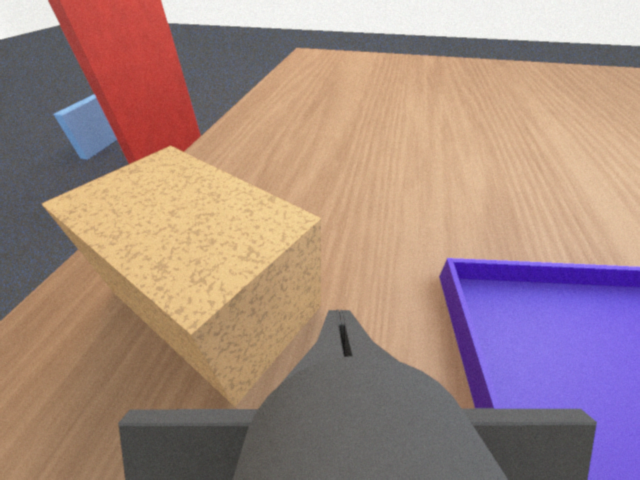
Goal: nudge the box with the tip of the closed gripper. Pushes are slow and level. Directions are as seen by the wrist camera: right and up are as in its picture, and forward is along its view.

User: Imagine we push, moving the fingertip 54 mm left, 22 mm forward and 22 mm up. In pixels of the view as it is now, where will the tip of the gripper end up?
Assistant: (245, 278)

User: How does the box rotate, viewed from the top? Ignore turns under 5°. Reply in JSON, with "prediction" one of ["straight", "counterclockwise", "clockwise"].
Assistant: {"prediction": "straight"}

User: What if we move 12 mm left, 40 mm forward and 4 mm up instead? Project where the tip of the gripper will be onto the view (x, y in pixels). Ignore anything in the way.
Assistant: (317, 301)

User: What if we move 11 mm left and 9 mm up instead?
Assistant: (317, 307)

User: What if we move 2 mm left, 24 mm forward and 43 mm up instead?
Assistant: (333, 242)

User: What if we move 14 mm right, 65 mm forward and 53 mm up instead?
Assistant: (353, 227)
